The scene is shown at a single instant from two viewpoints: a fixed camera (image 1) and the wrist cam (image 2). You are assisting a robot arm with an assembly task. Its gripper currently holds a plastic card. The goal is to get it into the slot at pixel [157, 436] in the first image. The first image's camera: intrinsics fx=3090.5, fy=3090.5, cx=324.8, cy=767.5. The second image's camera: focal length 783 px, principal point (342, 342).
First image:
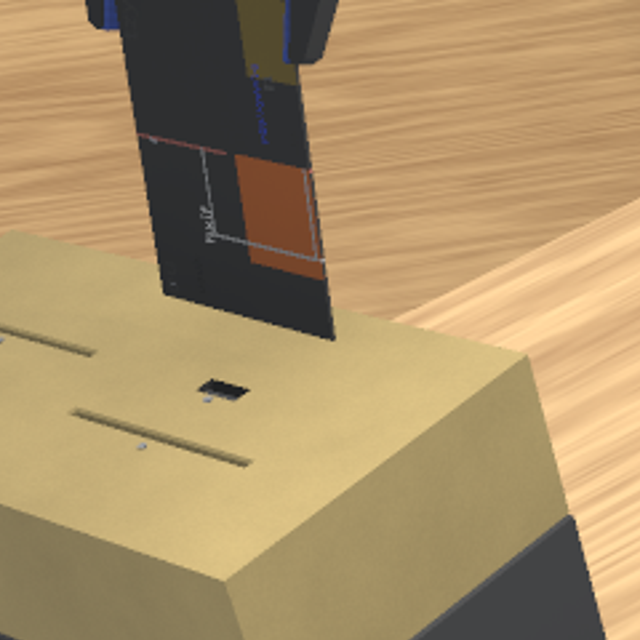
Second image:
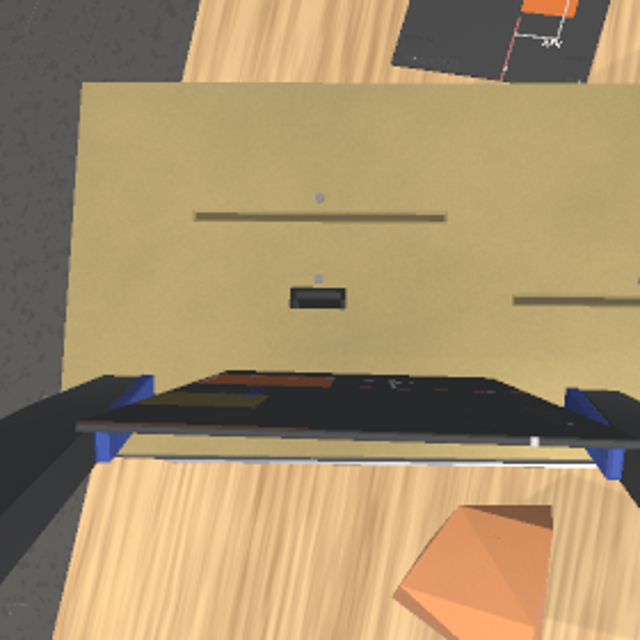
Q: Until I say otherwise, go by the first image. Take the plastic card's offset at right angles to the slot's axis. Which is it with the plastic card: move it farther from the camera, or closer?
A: Move it closer to the camera, 27 mm.
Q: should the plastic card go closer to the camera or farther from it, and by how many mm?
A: closer to the camera, 27 mm
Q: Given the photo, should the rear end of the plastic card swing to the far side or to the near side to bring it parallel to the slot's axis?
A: Near side
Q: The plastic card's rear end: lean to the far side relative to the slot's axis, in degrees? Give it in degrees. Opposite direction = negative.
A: 6
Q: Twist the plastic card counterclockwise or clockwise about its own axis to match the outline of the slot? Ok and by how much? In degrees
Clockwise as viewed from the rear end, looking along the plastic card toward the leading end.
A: 1° counterclockwise
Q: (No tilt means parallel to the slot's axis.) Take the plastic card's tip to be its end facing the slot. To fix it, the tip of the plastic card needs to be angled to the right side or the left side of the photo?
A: It needs to be angled to the right side.
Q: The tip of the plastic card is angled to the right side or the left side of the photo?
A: It is angled to the left side.
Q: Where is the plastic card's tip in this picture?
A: (247, 317)
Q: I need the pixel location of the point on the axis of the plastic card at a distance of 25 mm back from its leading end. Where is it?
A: (229, 199)
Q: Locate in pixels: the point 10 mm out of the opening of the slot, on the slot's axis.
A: (142, 393)
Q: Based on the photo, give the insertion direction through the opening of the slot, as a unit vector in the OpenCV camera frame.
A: [0.26, 0.79, 0.56]
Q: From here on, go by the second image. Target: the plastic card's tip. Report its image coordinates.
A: (359, 376)
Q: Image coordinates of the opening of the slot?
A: (319, 216)
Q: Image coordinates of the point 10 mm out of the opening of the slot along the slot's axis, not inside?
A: (317, 200)
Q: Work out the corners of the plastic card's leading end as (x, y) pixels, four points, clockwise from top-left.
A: (234, 370), (485, 377), (484, 382), (234, 374)
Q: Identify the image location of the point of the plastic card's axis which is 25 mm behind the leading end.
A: (359, 385)
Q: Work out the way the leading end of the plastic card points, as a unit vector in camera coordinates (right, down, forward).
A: [0.02, -0.02, 1.00]
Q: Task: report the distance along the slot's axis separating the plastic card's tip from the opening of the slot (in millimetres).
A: 5
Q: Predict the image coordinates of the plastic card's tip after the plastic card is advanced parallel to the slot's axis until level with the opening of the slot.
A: (359, 378)
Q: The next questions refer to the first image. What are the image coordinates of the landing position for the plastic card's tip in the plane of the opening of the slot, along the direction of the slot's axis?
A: (254, 339)
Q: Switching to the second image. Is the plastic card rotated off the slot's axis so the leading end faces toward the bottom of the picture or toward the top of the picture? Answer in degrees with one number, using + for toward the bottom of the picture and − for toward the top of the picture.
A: -10
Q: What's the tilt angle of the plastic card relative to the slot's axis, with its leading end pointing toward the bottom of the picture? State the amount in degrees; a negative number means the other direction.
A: -10
